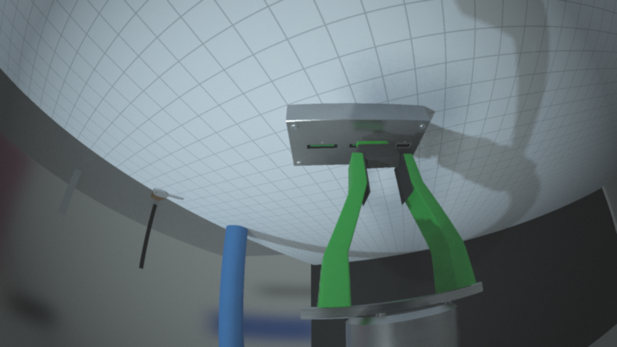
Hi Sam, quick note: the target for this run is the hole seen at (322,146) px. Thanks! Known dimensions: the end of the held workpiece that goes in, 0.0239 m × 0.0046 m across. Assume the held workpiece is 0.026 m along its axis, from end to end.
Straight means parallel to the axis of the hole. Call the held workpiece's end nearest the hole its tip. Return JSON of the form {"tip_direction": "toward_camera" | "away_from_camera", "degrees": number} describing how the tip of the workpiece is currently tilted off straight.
{"tip_direction": "away_from_camera", "degrees": 19}

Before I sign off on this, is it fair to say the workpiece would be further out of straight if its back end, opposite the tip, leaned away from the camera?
No

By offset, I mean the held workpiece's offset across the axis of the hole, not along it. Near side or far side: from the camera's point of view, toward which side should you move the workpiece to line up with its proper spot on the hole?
Far side

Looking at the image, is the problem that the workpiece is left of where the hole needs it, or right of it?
It's right of it.

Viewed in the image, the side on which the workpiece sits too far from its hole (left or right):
Right

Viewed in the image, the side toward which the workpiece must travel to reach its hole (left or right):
Left

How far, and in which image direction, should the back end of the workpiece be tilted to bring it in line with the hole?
8° to the left

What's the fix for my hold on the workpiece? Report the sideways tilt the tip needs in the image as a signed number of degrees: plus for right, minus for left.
8°
